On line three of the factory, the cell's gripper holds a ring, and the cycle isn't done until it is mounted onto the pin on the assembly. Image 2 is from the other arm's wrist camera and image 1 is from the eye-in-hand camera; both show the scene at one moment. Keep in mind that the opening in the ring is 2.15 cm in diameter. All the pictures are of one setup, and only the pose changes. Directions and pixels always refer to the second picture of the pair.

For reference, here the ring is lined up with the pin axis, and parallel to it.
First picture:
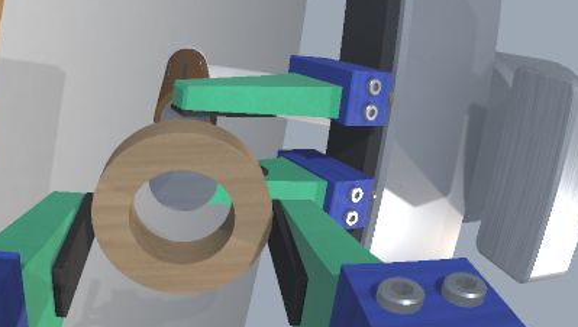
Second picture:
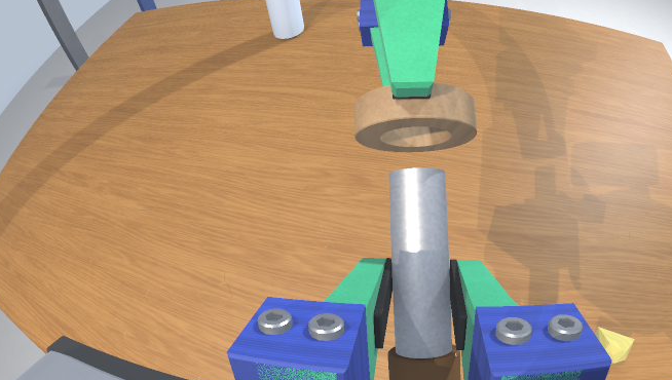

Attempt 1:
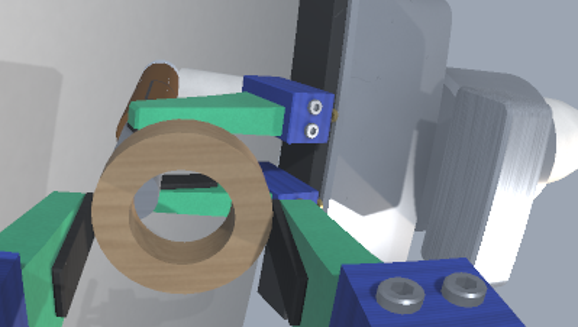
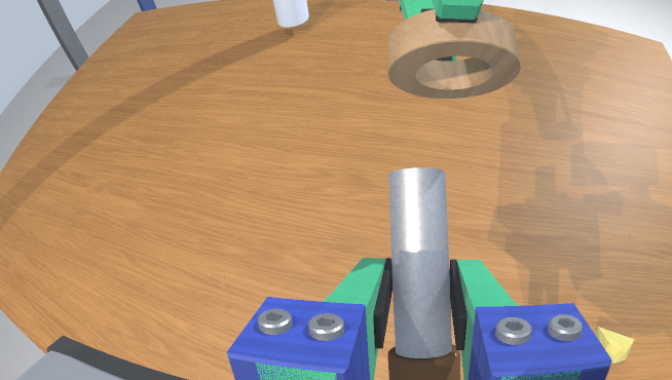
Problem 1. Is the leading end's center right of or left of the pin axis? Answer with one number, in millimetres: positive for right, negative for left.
+12.0
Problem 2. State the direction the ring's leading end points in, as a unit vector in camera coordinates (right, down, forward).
[0.04, 0.99, -0.14]

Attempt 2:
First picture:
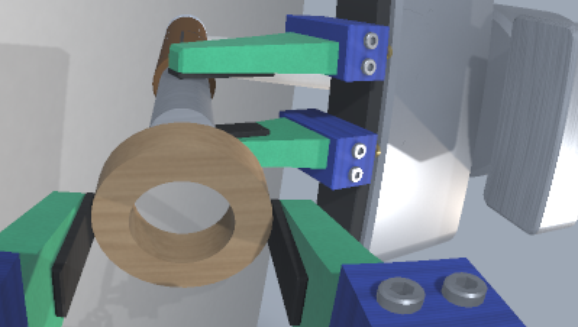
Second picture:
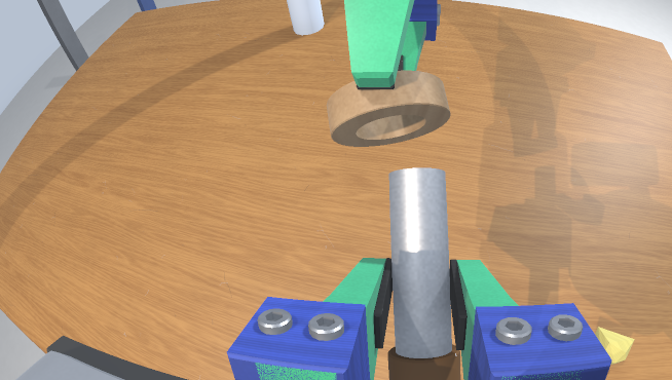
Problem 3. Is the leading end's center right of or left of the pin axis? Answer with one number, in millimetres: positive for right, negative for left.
-7.3
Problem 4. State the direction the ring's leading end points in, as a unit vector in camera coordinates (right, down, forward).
[0.20, 0.97, -0.13]

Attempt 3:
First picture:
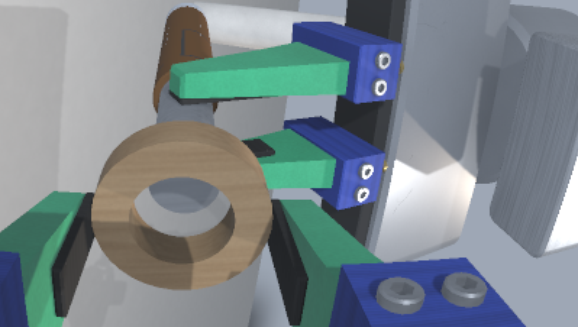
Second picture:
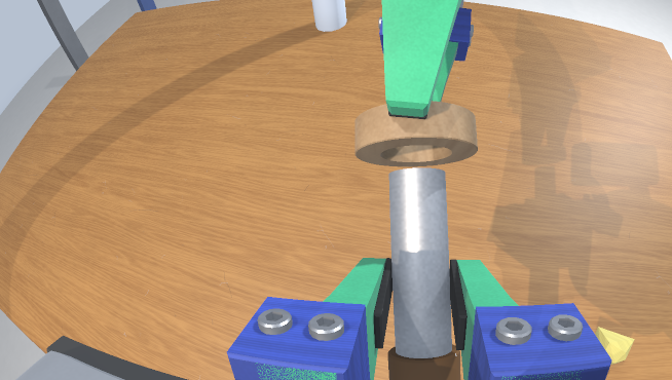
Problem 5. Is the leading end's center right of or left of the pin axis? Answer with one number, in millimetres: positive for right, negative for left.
0.0
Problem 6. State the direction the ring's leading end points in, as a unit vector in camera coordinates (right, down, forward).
[0.04, 0.99, -0.14]

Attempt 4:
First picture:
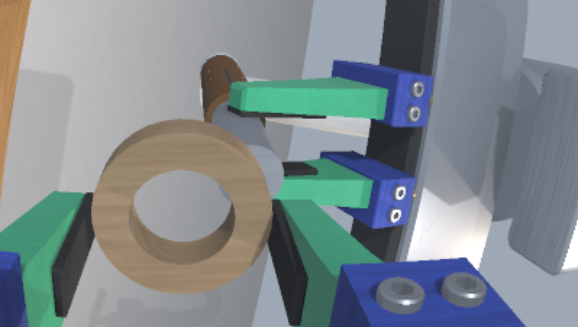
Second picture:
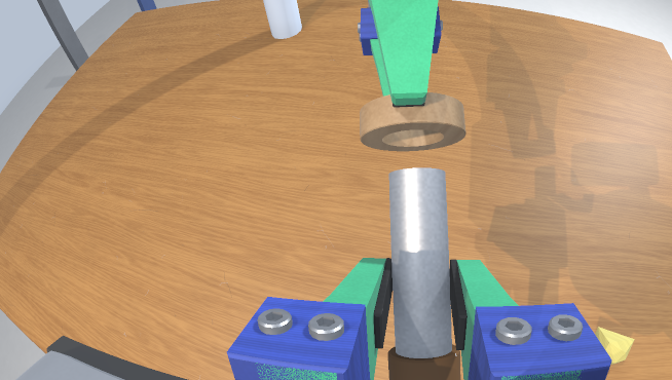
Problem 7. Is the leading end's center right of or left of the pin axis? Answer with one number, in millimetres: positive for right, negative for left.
-0.9
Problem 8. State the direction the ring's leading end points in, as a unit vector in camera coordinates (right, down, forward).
[0.06, 0.99, -0.13]
